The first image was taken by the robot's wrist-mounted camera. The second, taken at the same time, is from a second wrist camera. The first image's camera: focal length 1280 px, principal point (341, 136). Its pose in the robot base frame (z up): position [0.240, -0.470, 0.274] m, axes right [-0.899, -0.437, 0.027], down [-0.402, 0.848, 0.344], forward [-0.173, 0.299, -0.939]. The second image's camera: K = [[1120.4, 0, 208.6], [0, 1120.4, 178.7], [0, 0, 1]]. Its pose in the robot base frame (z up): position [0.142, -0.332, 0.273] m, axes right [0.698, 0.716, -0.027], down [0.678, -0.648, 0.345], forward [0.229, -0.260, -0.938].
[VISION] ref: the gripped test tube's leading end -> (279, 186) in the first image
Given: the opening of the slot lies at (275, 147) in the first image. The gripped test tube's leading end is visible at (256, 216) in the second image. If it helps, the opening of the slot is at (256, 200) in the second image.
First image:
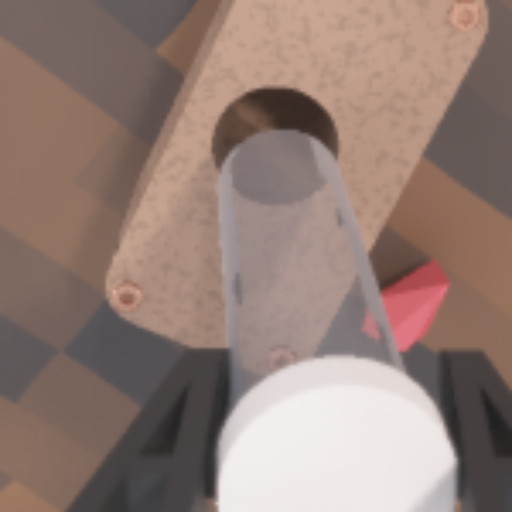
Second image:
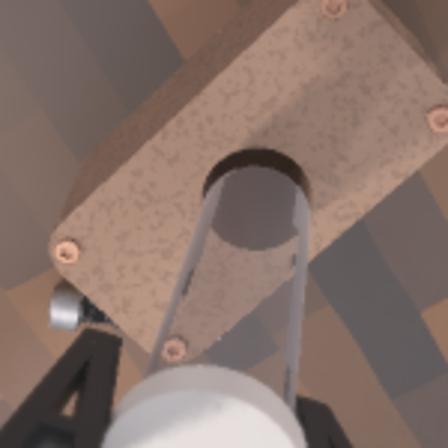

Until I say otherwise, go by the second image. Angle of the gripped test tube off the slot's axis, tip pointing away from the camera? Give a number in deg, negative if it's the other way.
1
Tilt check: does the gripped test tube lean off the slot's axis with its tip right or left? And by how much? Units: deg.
right, 5°
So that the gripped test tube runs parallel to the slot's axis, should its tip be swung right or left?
left
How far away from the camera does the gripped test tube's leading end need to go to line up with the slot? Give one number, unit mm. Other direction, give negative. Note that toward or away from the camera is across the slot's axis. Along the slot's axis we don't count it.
2
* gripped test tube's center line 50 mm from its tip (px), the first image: (304, 313)
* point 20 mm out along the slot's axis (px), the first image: (273, 187)
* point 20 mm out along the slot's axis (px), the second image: (258, 236)
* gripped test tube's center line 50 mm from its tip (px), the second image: (232, 327)
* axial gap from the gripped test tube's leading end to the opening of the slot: 15 mm
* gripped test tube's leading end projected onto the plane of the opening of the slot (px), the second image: (255, 190)
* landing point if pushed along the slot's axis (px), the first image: (281, 156)
